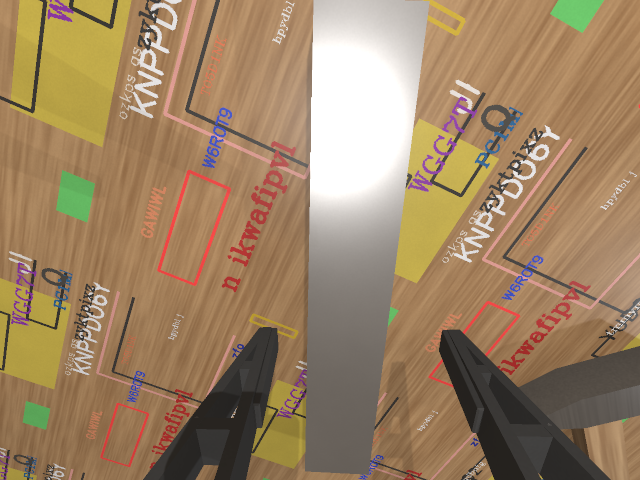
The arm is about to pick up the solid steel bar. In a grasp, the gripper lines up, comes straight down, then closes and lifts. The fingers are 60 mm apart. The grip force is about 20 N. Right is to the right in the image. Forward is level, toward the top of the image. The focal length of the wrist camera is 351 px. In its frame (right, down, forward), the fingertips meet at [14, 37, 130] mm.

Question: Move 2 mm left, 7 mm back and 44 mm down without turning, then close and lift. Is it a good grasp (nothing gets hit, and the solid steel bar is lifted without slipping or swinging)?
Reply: Yes.

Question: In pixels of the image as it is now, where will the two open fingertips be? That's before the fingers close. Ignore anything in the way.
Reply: [287, 291] and [408, 292]

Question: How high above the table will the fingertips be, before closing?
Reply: 9 mm
